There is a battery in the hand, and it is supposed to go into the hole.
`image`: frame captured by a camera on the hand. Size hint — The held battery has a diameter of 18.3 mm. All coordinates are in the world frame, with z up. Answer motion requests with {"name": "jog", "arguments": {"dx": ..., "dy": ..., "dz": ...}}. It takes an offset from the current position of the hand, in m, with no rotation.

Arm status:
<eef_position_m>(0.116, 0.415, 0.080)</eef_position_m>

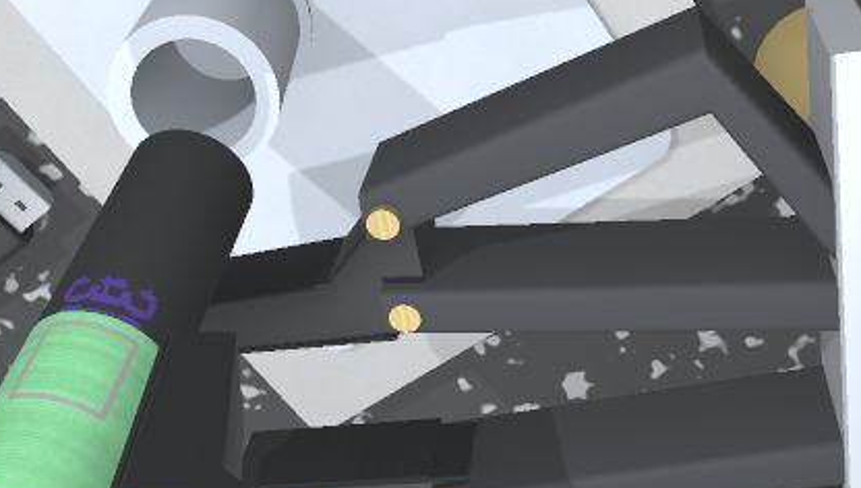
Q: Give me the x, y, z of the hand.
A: (0.116, 0.415, 0.080)
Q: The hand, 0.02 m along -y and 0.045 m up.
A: {"name": "jog", "arguments": {"dx": 0.000, "dy": -0.020, "dz": 0.045}}
